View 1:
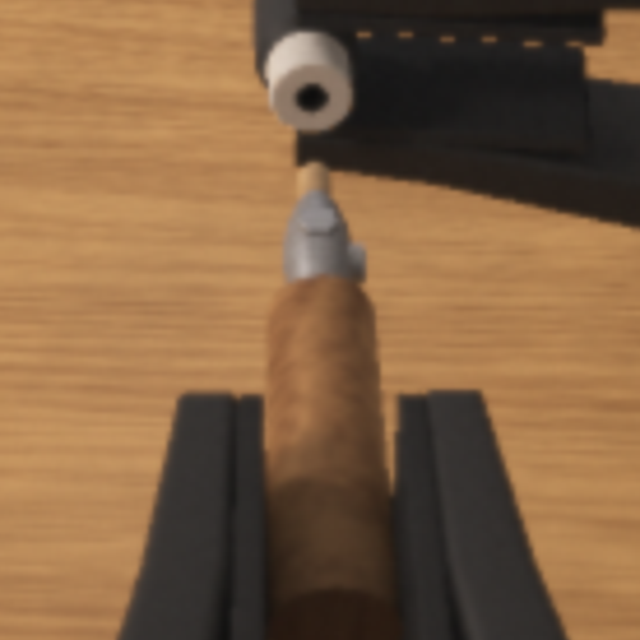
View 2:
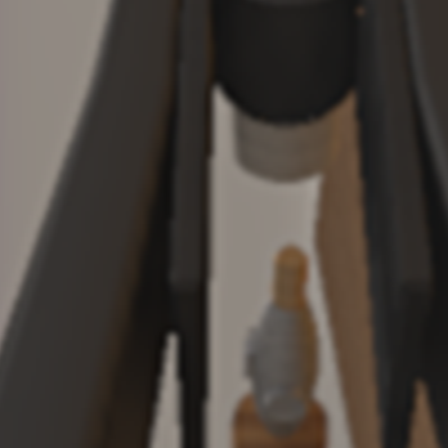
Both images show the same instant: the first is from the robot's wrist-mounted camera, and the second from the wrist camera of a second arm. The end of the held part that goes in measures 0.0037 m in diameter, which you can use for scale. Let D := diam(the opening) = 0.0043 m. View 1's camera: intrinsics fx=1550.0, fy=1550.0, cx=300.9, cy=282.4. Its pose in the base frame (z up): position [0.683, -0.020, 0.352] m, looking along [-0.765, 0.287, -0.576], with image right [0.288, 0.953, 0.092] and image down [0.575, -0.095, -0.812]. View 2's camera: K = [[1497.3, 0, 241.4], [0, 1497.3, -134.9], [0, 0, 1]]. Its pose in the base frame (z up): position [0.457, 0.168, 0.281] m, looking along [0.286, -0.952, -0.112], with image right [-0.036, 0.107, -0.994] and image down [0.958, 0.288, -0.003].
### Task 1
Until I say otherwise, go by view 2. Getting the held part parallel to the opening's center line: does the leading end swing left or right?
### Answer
Left
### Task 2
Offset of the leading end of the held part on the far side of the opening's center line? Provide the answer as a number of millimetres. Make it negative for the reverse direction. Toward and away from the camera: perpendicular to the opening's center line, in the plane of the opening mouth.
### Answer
0.6
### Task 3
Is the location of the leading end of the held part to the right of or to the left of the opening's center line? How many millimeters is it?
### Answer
1.0 mm right
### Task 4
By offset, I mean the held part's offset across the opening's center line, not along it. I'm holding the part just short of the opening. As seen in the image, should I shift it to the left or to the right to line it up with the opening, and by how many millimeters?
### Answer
To the left, 1.0 mm
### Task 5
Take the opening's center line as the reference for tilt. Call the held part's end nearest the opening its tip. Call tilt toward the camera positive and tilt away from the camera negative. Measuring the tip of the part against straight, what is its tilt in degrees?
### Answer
+2°
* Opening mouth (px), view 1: (311, 98)
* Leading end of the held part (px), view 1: (314, 173)
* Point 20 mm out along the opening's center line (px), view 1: (322, 193)
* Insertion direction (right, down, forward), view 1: [-0.06, -0.63, 0.78]
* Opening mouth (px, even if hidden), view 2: (283, 149)
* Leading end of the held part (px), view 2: (291, 256)
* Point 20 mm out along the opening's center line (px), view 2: (281, 297)
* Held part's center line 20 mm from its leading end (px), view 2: (283, 384)
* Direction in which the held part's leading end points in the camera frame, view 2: [0.03, -0.84, -0.54]
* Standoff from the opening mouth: 14.6 mm
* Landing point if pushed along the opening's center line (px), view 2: (294, 146)
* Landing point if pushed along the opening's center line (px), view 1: (307, 105)
